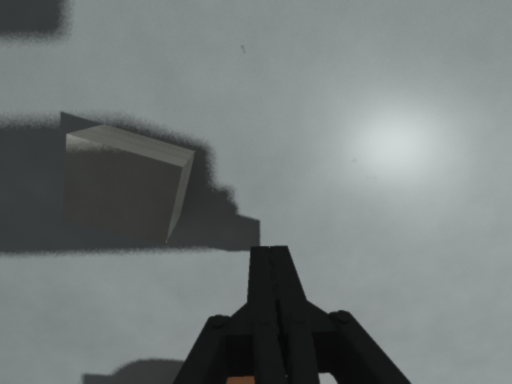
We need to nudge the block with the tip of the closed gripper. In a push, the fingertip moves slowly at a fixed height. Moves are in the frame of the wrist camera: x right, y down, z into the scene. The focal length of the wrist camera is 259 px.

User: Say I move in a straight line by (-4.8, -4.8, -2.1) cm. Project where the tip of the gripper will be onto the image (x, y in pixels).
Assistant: (161, 165)

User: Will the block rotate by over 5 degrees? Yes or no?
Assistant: Yes

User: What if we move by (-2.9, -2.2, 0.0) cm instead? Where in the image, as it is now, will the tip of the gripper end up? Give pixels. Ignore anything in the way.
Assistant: (212, 220)

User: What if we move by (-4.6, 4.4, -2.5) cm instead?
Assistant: (162, 381)
